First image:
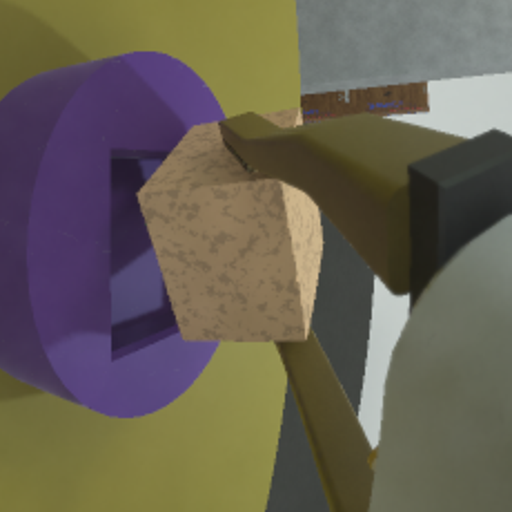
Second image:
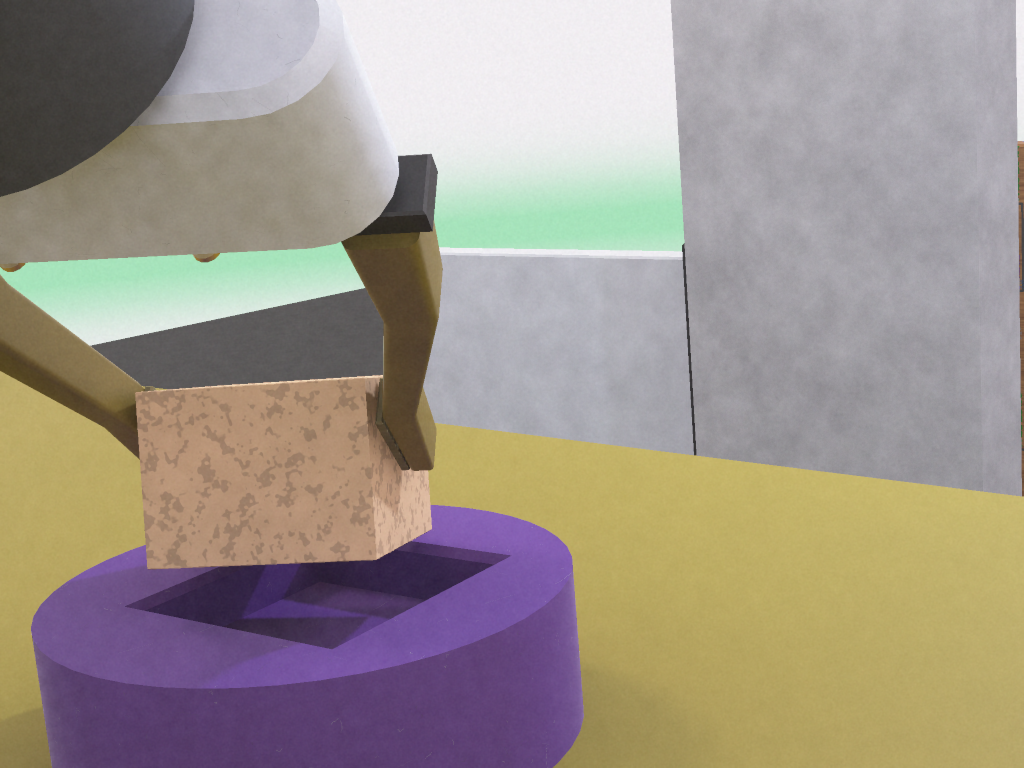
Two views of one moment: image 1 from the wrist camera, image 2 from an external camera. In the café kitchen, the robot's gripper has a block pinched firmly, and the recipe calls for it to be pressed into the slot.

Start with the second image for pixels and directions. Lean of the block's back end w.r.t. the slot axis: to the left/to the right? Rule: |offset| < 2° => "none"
Right
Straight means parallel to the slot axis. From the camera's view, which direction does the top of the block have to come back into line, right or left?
Left
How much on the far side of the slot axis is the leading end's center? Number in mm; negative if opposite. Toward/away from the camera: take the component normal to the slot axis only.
4.6
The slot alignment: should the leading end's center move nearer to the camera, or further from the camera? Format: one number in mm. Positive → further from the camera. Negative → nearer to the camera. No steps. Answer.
-4.6
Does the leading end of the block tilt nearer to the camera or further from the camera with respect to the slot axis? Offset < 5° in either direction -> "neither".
Nearer
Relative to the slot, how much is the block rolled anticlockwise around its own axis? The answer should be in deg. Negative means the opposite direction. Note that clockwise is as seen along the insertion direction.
25.9
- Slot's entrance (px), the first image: (171, 246)
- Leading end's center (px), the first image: (189, 227)
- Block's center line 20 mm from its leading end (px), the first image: (249, 222)
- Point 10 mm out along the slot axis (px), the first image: (197, 248)
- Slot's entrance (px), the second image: (321, 580)
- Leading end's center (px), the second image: (298, 548)
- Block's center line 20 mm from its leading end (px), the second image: (292, 460)
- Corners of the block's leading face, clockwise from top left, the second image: (147, 569), (232, 538), (432, 529), (376, 560)
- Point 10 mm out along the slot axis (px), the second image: (317, 537)
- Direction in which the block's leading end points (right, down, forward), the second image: [0.06, 1.00, 0.02]
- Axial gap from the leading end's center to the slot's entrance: 6.7 mm
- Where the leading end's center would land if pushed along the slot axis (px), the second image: (301, 576)
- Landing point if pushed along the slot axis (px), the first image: (171, 226)
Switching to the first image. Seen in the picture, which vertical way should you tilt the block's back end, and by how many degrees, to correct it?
Down, 6.5°
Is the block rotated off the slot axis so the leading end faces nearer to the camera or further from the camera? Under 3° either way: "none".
Nearer
